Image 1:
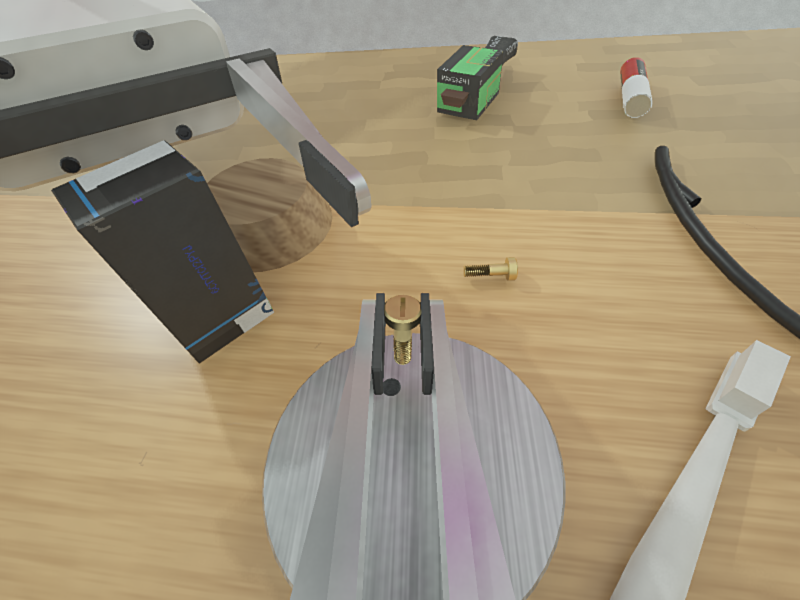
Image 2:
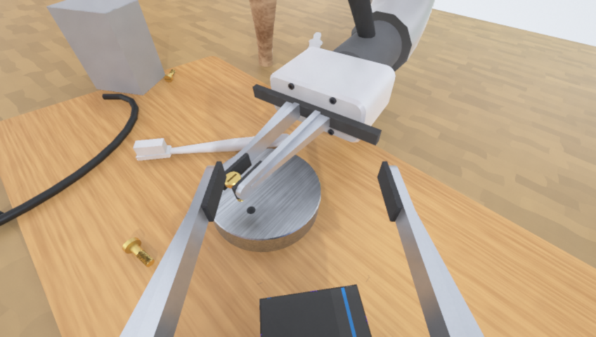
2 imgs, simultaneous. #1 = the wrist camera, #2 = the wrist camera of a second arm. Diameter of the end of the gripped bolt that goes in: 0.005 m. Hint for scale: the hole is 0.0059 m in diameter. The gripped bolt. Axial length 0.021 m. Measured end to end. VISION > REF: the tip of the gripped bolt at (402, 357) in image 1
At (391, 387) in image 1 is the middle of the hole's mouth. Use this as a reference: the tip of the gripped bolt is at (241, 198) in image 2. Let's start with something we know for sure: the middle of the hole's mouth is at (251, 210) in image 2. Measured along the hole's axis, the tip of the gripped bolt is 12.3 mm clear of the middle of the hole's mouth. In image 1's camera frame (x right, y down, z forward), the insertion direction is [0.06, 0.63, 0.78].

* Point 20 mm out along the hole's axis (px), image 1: (384, 352)
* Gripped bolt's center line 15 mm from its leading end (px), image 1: (402, 322)
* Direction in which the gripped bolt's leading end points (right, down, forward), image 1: [0.00, 0.70, 0.71]
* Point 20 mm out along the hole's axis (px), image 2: (248, 191)
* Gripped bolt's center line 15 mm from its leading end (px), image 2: (234, 184)
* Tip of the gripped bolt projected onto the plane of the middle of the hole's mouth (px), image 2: (243, 209)
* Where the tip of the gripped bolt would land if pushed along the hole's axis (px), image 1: (405, 378)

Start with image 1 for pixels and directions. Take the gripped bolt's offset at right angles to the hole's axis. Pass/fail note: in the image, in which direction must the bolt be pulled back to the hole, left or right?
Left

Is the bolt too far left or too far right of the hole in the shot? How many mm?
Right, 4.6 mm

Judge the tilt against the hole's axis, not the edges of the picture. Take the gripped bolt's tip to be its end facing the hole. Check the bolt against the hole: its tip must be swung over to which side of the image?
Right

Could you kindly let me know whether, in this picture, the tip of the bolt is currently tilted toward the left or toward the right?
The tip is tilted toward the left.

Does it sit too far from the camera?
Yes.

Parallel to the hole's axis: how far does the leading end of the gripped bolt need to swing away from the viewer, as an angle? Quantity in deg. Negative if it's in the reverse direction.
5

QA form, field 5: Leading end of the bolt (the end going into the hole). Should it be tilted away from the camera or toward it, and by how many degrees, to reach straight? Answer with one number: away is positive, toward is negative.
5°
